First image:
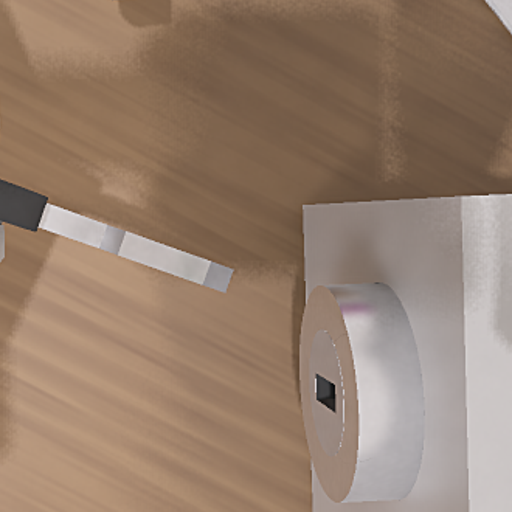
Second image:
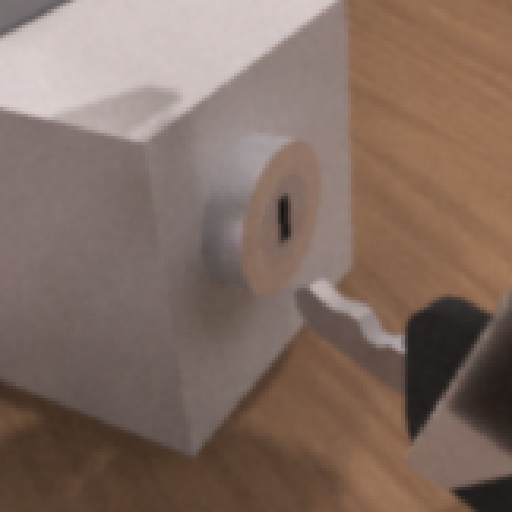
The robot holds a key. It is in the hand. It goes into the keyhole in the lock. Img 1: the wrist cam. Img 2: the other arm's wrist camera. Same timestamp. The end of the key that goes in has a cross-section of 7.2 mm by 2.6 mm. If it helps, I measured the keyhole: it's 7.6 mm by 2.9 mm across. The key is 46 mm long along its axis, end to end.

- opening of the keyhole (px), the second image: (283, 219)
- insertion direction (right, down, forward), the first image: [1.00, -0.04, 0.03]
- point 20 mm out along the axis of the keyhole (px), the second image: (414, 254)
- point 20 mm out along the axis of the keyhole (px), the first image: (135, 401)
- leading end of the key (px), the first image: (227, 280)

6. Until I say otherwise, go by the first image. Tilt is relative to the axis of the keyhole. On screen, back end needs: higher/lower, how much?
Lower, 22°
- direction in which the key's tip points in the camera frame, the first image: [0.94, 0.33, 0.07]
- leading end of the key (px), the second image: (302, 294)
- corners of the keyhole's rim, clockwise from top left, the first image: (315, 372), (335, 384), (336, 413), (316, 399)
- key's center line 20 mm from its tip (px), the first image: (48, 217)
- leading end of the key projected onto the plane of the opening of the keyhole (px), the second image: (239, 275)
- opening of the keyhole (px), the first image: (325, 392)
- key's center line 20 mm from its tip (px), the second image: (411, 368)

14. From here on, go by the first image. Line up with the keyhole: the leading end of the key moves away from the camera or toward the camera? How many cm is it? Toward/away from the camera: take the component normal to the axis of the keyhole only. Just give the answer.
0.0 cm

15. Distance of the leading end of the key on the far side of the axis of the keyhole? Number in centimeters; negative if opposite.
0.0
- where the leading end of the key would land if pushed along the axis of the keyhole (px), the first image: (317, 276)
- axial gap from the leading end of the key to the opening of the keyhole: 1.0 cm
